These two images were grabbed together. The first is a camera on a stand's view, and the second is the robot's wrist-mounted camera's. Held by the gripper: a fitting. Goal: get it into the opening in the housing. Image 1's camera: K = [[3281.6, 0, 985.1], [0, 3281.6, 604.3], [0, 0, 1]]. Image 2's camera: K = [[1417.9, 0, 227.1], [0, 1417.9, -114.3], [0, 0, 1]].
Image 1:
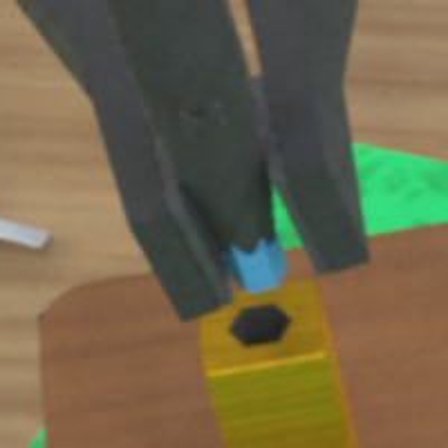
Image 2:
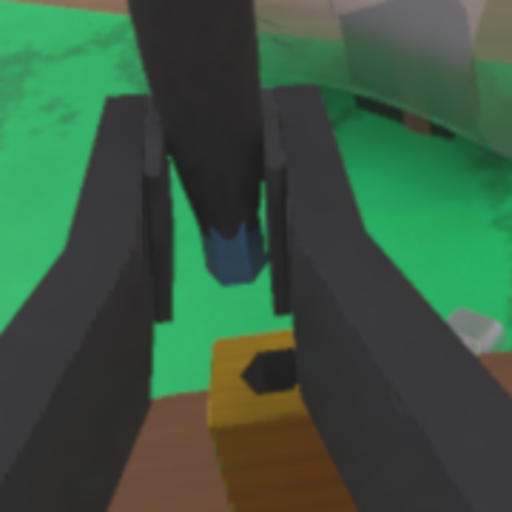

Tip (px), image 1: [260, 274]
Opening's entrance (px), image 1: [260, 325]
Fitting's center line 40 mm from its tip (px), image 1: [172, 19]
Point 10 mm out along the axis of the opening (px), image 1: [244, 267]
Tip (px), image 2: [237, 269]
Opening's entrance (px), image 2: [274, 370]
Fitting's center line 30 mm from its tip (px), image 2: [196, 31]
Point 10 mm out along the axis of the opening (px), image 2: [257, 299]
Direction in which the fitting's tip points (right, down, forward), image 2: [0.15, 0.92, 0.37]
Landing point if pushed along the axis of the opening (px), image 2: [257, 351]
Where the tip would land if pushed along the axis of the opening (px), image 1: [278, 342]
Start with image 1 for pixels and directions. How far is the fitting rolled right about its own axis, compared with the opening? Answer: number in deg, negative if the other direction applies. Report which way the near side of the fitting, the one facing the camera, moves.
3.0
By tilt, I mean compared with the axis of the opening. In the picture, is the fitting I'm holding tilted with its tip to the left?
No
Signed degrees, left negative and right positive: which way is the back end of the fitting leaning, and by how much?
-2.9°
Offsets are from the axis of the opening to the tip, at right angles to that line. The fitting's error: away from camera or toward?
Toward the camera.
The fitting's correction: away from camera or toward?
Away from the camera.
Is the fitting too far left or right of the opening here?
right
